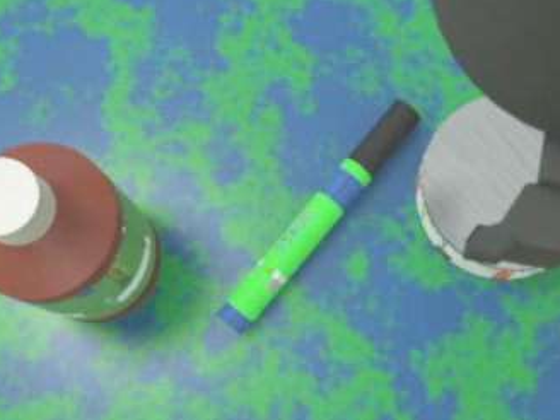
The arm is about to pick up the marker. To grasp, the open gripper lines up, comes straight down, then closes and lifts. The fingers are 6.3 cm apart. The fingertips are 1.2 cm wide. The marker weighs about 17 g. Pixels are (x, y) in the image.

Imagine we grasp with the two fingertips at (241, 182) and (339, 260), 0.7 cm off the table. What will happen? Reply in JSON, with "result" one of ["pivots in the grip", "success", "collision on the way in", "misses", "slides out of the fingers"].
{"result": "success"}
